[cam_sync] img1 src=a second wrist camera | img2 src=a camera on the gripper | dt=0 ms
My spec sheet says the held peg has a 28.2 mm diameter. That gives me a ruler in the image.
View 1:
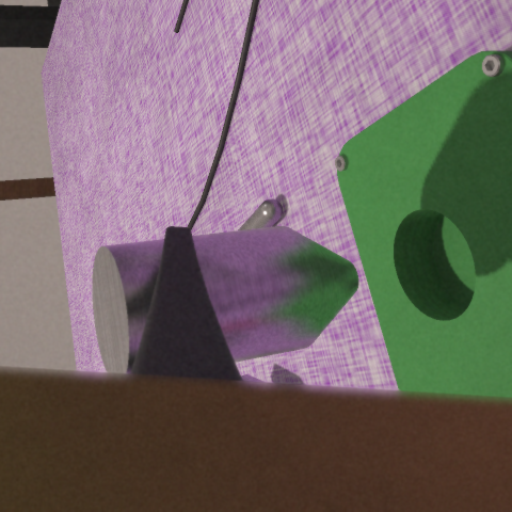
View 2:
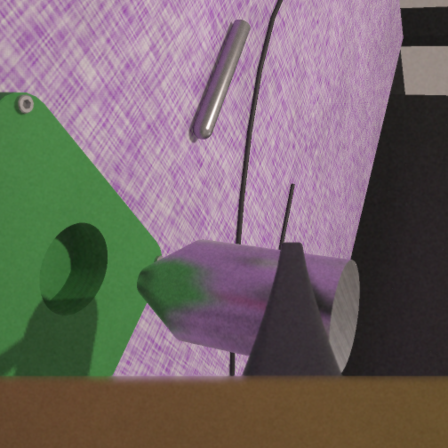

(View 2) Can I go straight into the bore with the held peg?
Yes. It's lined up and straight, so push it straight in.
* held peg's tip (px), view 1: (347, 276)
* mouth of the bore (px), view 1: (431, 264)
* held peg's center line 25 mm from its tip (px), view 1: (257, 290)
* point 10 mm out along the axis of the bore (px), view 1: (400, 268)
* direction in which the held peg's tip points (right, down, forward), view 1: [0.93, -0.04, 0.36]
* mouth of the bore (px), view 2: (76, 268)
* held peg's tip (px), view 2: (145, 280)
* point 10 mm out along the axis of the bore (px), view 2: (102, 273)
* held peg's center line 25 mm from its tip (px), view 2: (221, 294)
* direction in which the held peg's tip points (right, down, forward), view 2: [-0.93, -0.06, 0.36]
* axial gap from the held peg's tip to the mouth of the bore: 26.0 mm
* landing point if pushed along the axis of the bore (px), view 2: (76, 268)
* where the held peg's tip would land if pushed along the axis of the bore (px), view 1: (431, 264)
